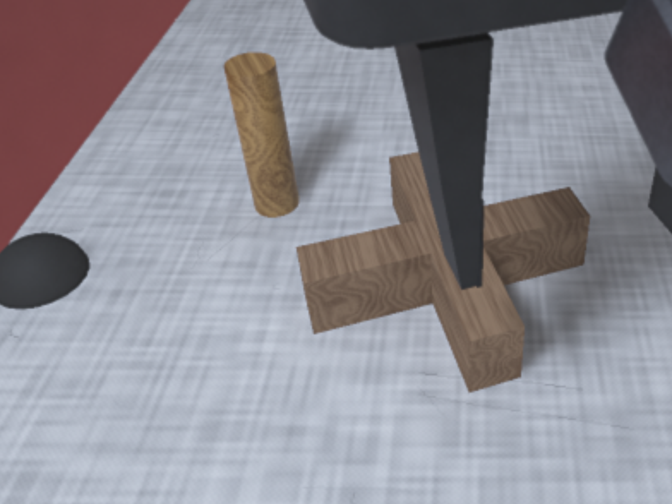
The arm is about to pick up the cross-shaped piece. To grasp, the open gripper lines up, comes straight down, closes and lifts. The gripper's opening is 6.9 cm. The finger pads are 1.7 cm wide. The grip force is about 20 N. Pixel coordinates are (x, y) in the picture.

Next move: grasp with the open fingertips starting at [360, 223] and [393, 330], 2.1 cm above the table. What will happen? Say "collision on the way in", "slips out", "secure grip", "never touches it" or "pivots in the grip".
secure grip
